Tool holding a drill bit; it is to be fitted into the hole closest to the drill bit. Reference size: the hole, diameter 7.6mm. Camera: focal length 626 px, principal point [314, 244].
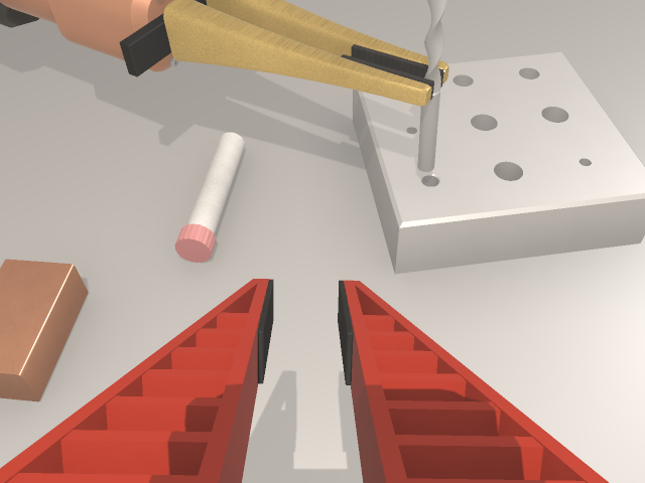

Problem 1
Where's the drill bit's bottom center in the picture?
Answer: [425, 167]

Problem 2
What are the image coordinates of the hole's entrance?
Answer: [430, 180]

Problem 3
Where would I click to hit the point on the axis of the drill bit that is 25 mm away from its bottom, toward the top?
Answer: [429, 122]

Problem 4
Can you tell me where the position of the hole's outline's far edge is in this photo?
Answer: [431, 174]

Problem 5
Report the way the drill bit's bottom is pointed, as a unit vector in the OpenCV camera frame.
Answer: [0.08, 0.65, 0.76]

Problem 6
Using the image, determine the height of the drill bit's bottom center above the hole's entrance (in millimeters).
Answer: 7.3

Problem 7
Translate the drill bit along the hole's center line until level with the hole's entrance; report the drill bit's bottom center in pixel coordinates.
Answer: [424, 179]

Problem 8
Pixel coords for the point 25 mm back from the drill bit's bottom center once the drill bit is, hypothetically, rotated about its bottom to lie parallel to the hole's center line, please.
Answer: [431, 122]

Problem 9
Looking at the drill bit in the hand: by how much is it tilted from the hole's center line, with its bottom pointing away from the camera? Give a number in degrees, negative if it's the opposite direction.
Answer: +1

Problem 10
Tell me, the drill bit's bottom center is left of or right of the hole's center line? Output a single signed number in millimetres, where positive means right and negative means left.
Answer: -2.7
